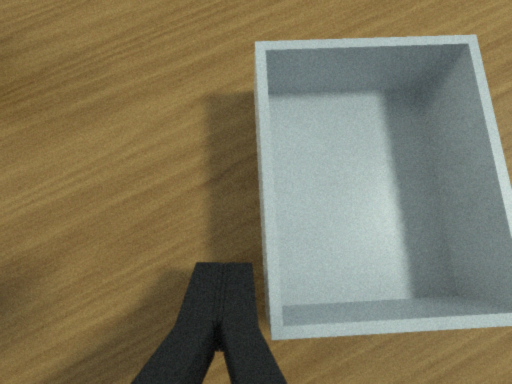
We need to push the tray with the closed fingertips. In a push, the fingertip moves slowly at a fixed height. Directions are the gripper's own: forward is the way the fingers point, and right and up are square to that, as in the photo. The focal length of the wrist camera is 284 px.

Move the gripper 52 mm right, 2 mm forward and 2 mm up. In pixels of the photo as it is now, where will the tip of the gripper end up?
[356, 272]

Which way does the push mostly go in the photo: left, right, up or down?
right

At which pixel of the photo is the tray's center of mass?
[361, 183]

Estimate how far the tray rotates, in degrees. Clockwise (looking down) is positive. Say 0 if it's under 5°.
-26

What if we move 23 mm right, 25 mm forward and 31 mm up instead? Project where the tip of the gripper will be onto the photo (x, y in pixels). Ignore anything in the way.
[282, 178]

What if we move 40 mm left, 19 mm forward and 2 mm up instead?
[137, 240]
